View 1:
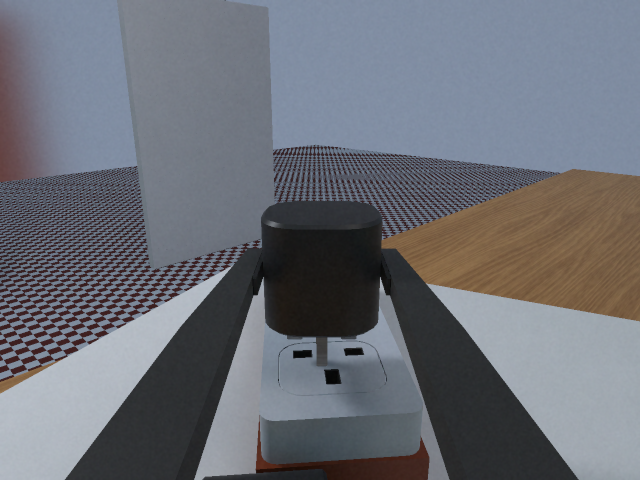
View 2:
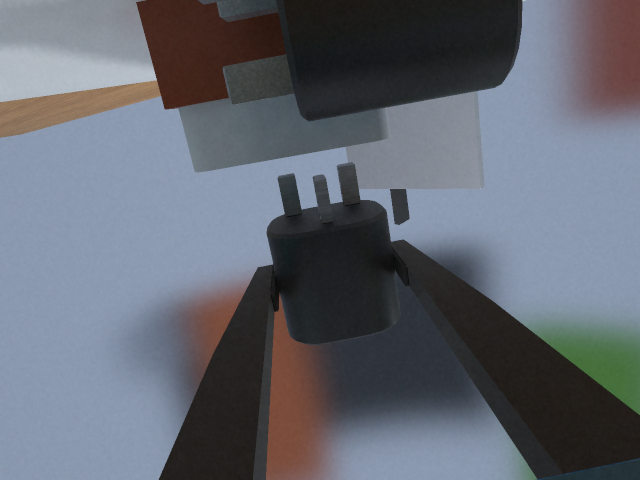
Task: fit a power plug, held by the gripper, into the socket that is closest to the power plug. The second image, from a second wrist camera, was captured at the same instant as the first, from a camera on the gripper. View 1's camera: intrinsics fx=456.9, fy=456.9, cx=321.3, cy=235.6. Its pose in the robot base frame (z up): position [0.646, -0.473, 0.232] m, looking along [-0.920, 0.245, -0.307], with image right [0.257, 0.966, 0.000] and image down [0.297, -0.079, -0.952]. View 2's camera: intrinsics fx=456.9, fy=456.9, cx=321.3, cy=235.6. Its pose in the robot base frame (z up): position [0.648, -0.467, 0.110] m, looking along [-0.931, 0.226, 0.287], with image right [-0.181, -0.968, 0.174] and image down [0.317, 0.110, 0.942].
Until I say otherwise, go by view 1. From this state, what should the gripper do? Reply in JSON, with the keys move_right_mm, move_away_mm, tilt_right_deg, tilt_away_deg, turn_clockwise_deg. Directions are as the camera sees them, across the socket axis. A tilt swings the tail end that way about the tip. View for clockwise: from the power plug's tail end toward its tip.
{"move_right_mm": 3.5, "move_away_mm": 4.7, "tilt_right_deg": 0, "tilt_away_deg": 0, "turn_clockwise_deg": -5}
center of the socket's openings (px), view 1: (330, 365)
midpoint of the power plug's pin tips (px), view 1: (321, 350)
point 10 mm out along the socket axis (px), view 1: (330, 344)
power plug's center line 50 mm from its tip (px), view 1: (321, 227)
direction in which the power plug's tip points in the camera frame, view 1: [0.00, 0.95, 0.31]
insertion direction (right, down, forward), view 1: [0.00, 0.95, 0.31]
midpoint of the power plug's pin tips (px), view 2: (317, 173)
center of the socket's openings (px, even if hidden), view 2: (301, 144)
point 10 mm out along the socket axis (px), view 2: (306, 172)
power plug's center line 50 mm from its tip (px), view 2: (340, 304)
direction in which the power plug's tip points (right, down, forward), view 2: [-0.17, -0.94, -0.29]
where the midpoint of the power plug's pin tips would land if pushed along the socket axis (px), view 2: (312, 143)
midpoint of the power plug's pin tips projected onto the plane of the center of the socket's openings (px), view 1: (321, 372)
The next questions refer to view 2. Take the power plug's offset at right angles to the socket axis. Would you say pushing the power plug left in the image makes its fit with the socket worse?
No
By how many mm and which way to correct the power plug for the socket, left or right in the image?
3.7 mm left
